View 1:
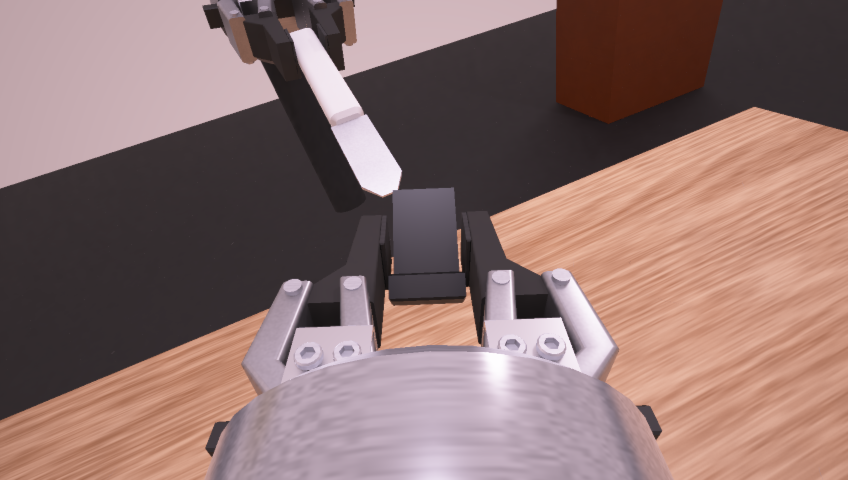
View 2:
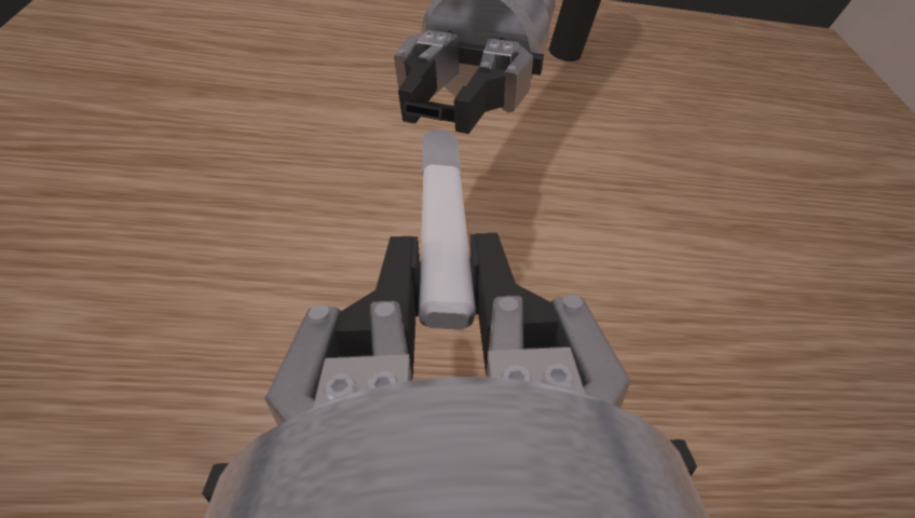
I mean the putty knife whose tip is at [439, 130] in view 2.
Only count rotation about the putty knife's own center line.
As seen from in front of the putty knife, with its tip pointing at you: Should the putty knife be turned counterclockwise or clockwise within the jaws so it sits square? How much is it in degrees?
Clockwise, 8.1 degrees
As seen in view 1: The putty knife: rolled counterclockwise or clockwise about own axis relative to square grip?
Counterclockwise
